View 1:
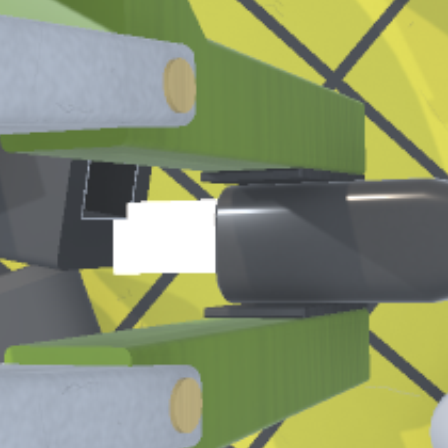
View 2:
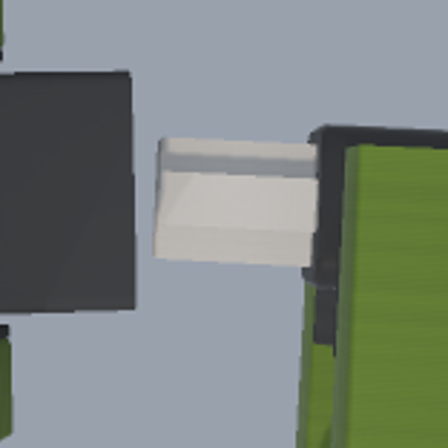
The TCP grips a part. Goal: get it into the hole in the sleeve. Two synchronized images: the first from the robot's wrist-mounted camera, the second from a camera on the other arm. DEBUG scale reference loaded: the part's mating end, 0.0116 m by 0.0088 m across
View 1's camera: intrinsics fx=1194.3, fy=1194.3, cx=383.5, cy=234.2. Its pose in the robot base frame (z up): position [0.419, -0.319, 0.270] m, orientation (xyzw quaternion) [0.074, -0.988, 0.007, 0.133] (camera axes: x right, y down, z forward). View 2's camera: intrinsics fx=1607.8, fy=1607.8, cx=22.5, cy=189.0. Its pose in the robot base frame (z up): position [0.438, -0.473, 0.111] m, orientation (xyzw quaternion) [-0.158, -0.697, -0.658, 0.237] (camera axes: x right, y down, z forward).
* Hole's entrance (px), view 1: (110, 190)
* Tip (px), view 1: (137, 246)
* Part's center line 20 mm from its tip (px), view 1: (280, 243)
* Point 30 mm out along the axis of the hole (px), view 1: (329, 227)
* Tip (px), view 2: (155, 197)
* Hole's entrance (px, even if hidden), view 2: (113, 191)
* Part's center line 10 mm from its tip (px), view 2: (259, 203)
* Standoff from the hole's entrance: 5.3 mm
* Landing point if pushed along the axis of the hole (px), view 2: (101, 199)
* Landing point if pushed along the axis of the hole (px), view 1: (100, 239)

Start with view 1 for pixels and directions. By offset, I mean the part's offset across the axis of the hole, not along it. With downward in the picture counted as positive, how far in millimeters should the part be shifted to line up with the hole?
-6.5 mm

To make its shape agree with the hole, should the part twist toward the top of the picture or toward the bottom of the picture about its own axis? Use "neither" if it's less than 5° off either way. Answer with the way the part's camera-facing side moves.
neither

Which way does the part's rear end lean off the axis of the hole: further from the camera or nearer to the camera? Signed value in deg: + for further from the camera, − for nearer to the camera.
-5

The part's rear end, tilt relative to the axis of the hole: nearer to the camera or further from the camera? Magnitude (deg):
5° nearer

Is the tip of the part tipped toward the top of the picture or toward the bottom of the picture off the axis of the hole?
Down
